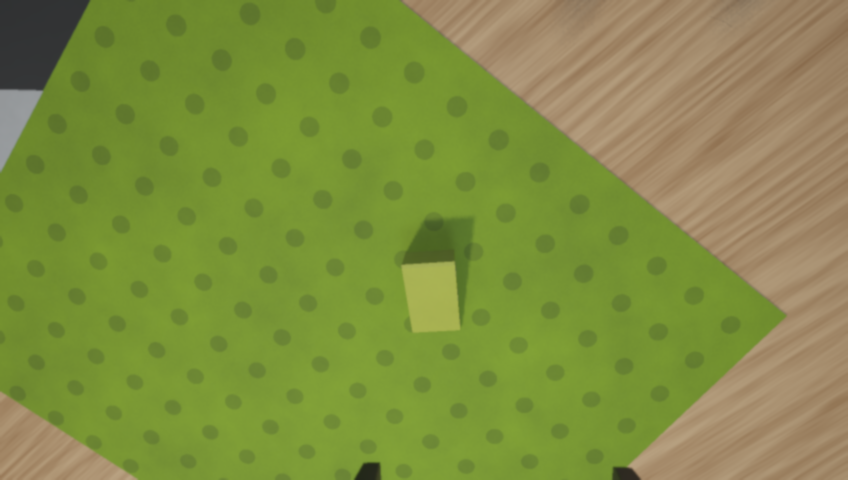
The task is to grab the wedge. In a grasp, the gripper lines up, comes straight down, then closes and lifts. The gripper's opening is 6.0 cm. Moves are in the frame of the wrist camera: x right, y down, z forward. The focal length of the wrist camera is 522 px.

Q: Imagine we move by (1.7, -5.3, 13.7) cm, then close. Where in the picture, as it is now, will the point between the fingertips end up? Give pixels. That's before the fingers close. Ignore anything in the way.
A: (491, 257)

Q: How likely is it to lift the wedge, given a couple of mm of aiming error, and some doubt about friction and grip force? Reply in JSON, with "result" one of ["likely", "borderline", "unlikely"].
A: {"result": "unlikely"}
